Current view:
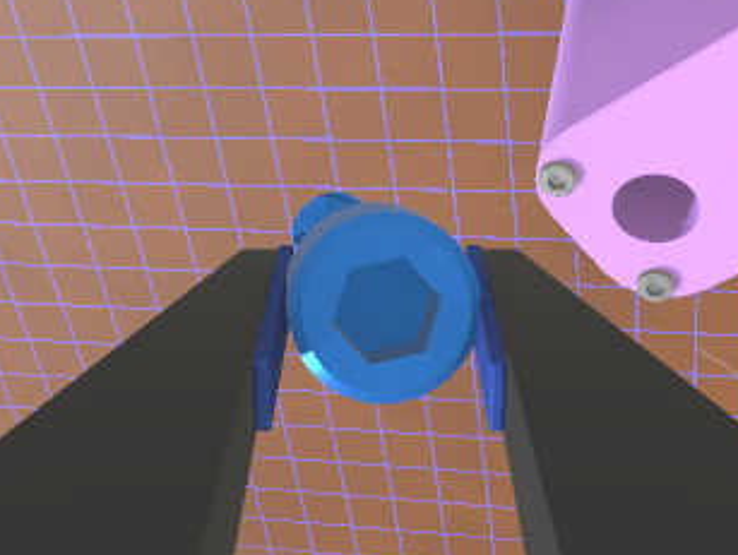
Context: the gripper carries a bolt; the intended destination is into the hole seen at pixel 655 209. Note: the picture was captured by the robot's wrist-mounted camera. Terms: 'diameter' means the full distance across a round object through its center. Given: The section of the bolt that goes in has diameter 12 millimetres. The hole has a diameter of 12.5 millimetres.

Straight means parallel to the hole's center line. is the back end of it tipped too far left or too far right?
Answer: right
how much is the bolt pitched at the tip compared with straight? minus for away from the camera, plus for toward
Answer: -35.3°
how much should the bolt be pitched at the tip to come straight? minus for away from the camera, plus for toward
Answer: +35.3°
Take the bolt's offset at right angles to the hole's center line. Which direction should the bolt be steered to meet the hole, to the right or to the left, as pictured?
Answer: It should be steered to the right.
